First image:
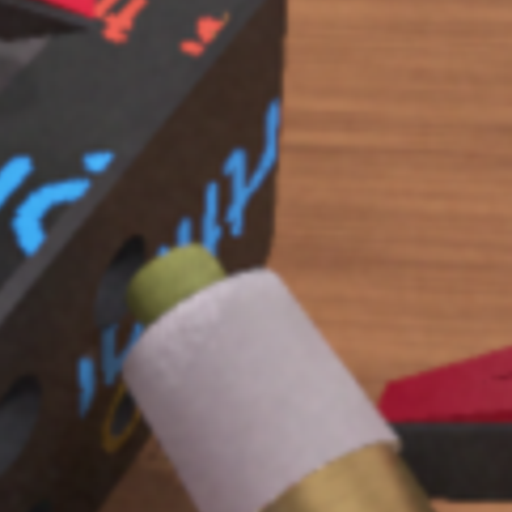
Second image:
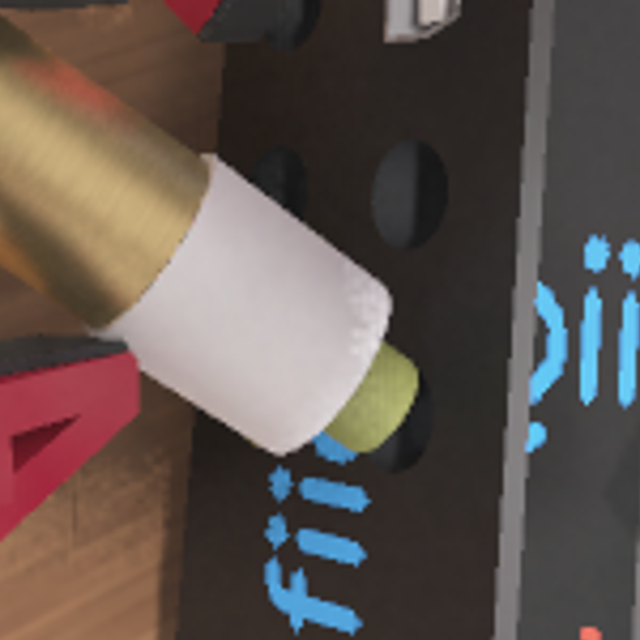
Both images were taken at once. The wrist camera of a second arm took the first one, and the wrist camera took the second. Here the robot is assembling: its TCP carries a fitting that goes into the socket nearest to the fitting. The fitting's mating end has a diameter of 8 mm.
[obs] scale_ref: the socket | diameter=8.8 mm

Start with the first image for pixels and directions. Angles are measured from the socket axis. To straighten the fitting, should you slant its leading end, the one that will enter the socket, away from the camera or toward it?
toward
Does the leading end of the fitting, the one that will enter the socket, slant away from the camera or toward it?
away
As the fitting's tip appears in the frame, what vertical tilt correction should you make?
Tip tilted down
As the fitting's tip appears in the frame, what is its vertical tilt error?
Tip tilted up
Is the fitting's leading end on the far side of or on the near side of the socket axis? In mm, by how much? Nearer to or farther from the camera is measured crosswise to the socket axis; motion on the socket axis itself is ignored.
near side, 4 mm
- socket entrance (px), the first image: (121, 282)
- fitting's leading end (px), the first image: (165, 274)
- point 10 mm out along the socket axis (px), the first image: (226, 326)
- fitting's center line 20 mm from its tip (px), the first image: (299, 479)
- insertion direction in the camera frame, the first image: [-0.86, -0.35, 0.37]
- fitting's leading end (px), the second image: (384, 408)
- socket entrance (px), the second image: (394, 414)
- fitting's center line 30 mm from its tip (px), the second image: (56, 179)
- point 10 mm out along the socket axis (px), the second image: (292, 409)
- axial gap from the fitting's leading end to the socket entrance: 5 mm
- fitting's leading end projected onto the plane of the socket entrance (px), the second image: (432, 411)
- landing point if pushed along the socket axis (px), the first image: (115, 253)
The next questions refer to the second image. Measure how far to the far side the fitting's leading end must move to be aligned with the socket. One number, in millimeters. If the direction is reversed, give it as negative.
4
